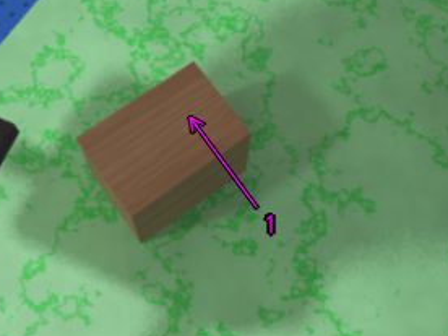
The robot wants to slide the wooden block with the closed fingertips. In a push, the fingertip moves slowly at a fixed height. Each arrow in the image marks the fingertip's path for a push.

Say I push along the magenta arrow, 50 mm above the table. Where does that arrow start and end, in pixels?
From (256, 207) to (190, 117)

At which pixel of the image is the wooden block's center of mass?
(166, 155)

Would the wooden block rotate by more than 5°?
Yes
